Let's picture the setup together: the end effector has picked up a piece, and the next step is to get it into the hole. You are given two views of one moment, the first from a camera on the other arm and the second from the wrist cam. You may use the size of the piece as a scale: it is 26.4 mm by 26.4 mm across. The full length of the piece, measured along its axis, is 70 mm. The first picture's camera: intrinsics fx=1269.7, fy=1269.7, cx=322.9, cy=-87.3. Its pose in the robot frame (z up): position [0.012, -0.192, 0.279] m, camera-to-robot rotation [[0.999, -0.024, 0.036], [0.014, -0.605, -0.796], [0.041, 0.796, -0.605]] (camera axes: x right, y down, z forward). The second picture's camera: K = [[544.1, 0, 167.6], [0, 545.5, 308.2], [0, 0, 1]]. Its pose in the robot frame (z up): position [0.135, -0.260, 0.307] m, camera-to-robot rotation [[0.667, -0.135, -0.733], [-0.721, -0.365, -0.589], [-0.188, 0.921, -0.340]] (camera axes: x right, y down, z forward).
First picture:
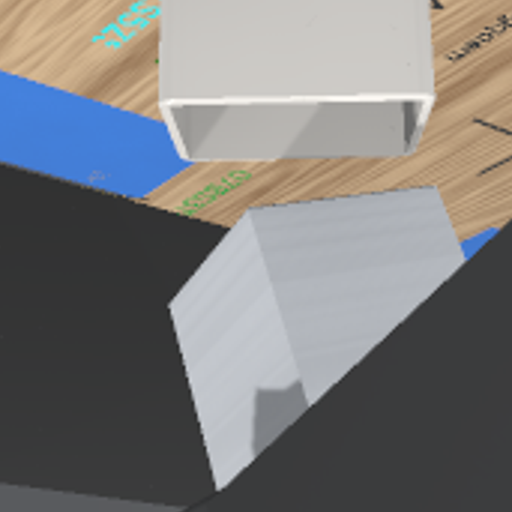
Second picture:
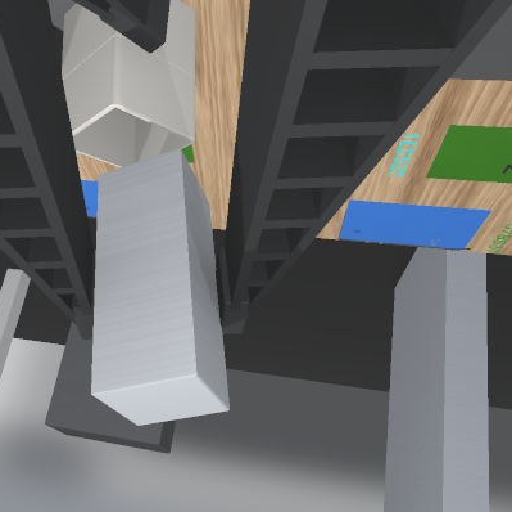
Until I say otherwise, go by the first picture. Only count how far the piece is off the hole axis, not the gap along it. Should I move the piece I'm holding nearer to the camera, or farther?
I should move it nearer.

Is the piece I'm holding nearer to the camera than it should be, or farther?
It's farther than it should be.

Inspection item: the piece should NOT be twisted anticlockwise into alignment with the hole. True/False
False

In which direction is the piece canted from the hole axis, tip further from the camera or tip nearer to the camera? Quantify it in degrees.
further, 11°

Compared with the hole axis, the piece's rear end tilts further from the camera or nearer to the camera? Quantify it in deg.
nearer, 11°

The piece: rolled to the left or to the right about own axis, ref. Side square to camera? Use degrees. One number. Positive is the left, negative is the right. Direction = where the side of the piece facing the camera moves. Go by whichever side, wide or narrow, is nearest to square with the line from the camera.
-31

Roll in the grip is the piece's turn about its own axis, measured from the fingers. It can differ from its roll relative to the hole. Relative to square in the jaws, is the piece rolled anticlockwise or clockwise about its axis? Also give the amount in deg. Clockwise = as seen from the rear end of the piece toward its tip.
anticlockwise, 21°

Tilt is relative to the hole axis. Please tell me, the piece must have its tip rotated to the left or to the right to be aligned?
To the right.

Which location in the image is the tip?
(300, 243)

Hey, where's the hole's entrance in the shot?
(297, 132)

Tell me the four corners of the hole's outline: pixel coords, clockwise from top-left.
(168, 105), (424, 100), (405, 154), (189, 159)

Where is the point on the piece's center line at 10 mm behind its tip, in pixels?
(325, 319)

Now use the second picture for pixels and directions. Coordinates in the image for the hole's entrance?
(126, 143)

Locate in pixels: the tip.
(156, 189)

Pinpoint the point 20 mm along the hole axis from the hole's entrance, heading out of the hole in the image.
(124, 206)

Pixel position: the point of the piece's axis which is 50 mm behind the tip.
(161, 332)

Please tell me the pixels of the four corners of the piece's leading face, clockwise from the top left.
(98, 173), (180, 146), (209, 203), (135, 224)

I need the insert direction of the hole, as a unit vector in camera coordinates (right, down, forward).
[0.01, -0.98, 0.18]

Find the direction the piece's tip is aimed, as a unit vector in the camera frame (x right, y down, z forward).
[-0.04, -0.87, 0.50]

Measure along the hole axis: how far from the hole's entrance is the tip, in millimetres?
11 mm

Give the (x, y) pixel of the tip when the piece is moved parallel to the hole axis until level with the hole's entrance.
(156, 155)

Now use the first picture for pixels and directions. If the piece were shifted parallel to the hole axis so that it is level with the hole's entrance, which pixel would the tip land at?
(298, 154)
